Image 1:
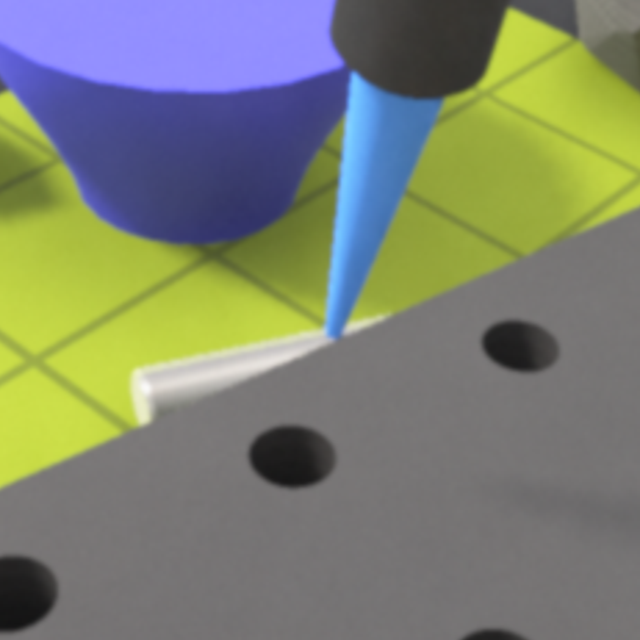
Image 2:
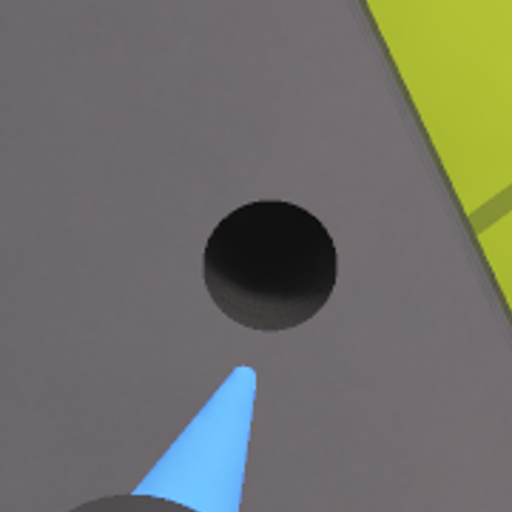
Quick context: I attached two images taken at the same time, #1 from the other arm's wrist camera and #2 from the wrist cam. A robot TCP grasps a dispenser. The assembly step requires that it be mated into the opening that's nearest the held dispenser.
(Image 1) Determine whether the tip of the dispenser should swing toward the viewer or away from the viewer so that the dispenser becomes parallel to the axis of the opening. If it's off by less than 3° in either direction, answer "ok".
toward
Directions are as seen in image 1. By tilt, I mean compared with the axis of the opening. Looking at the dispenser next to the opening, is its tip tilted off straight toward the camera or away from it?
Its tip is tilted off away from the camera.
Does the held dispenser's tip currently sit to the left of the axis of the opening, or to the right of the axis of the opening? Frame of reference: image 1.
right
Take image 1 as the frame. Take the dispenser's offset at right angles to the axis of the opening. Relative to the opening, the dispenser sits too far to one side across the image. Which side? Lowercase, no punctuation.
right
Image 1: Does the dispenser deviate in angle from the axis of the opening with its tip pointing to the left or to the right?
left
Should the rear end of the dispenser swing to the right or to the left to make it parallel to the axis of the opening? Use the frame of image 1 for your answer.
left
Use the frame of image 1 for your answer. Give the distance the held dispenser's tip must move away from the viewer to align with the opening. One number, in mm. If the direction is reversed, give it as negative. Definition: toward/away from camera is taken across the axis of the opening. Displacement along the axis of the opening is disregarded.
1.1
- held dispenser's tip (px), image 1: (333, 333)
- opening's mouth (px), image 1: (292, 456)
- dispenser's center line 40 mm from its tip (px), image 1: (413, 29)
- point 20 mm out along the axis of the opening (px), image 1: (300, 334)
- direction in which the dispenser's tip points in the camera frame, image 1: [-0.19, 0.55, 0.81]
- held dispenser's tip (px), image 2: (243, 378)
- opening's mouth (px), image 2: (270, 266)
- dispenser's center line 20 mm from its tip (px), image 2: (197, 484)
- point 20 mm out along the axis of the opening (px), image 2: (270, 328)
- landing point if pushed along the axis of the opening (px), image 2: (246, 305)
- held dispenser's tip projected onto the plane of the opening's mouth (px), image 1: (321, 464)
